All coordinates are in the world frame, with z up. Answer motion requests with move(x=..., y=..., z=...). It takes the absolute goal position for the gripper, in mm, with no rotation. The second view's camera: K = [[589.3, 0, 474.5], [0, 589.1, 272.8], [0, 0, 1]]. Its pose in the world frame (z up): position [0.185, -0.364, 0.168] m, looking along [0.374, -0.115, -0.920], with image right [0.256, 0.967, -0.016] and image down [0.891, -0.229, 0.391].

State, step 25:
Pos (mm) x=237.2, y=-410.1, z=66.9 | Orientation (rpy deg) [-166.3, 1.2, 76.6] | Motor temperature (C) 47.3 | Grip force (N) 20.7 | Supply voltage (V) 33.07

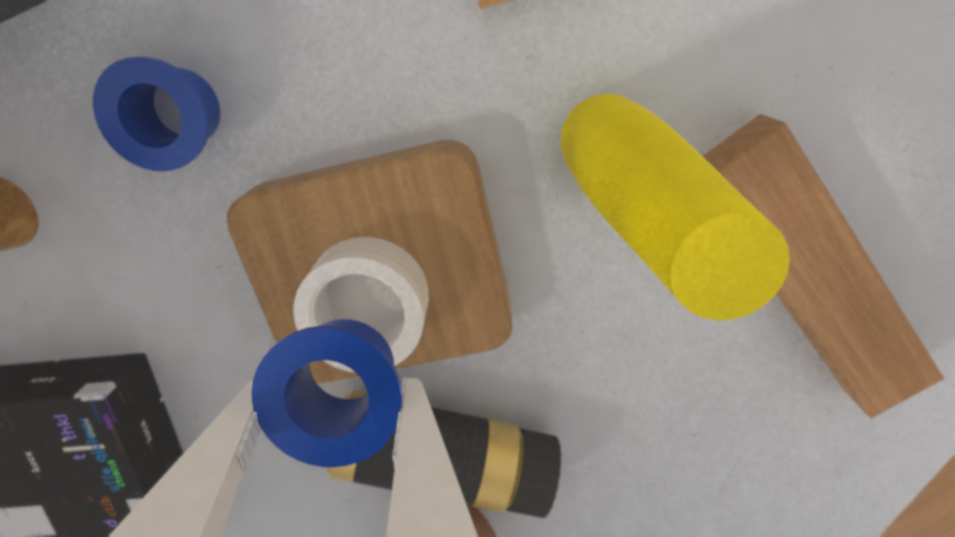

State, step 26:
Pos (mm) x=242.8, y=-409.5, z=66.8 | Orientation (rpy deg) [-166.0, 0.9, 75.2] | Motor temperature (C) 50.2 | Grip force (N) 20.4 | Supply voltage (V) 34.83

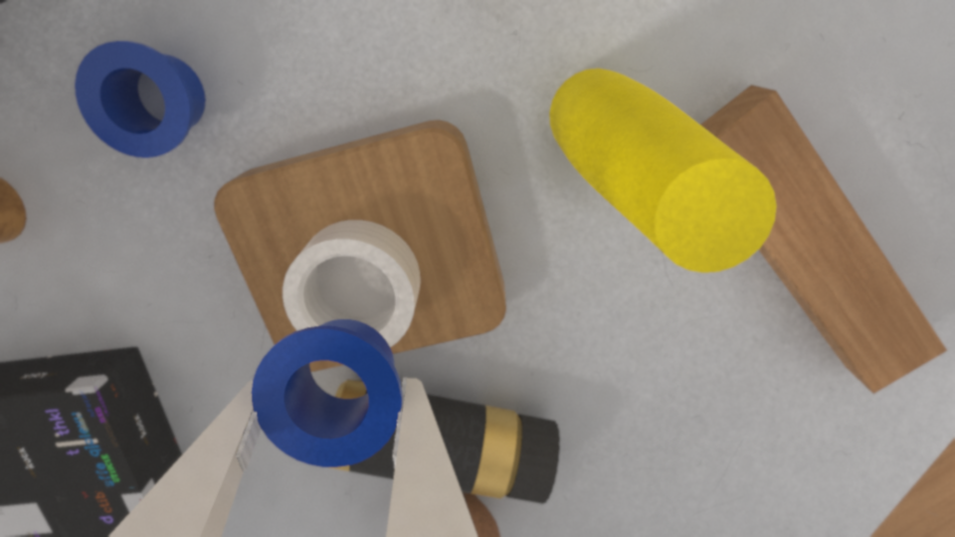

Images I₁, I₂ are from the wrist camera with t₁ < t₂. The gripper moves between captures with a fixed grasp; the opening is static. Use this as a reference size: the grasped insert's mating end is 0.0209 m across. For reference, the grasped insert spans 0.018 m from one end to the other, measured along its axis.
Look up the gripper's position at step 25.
x=237.2, y=-410.1, z=66.9
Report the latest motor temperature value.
50.2 C
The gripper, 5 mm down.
move(x=242.8, y=-409.5, z=61.8)
